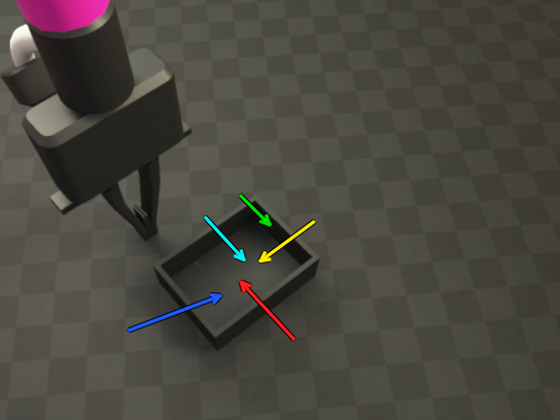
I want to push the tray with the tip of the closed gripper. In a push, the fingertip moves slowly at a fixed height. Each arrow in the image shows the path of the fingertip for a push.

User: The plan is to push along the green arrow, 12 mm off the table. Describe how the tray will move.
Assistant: It slides, and turns clockwise by about 20° (seen from above).
